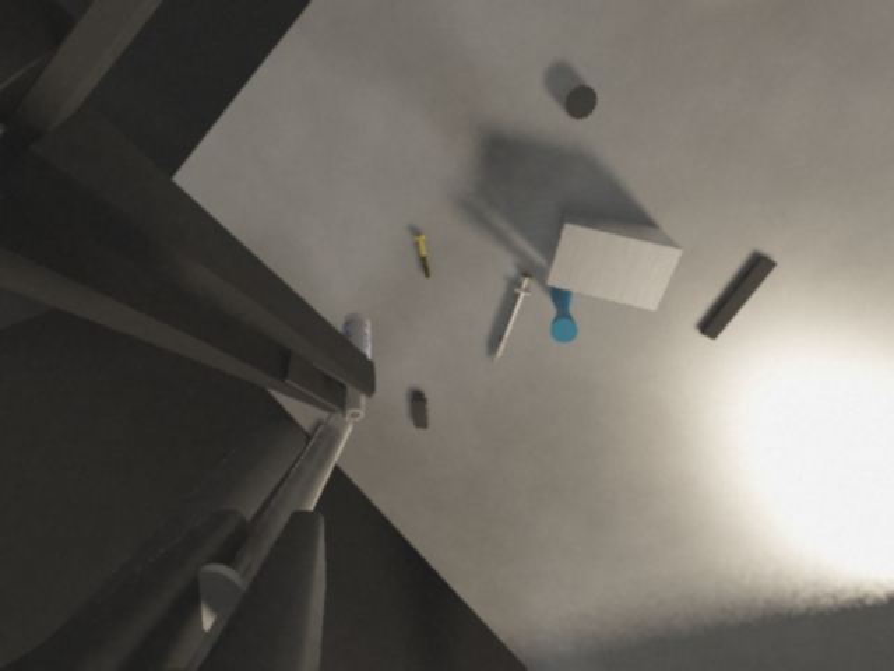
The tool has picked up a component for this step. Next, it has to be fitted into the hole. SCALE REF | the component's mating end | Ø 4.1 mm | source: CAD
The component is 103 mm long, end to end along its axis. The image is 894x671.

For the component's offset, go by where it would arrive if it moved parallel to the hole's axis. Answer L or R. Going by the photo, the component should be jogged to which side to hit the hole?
R
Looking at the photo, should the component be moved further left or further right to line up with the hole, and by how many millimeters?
Further right, 3 mm
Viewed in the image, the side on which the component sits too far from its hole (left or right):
Left
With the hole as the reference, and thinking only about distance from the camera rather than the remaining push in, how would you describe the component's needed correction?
Further from the camera
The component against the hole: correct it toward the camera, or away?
away
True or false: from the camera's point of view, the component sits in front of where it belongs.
True
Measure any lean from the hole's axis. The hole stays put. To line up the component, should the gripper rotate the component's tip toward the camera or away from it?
Rotate the tip 33° toward the camera.
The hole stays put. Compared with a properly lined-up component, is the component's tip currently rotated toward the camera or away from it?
The tip is rotated 33° away from the camera.
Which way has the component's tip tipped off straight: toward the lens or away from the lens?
Away from the lens, by 33°.
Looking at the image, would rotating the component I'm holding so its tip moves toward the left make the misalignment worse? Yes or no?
No
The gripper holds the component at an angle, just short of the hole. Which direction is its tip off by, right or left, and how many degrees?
Right, 11 degrees
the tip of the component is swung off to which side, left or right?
right
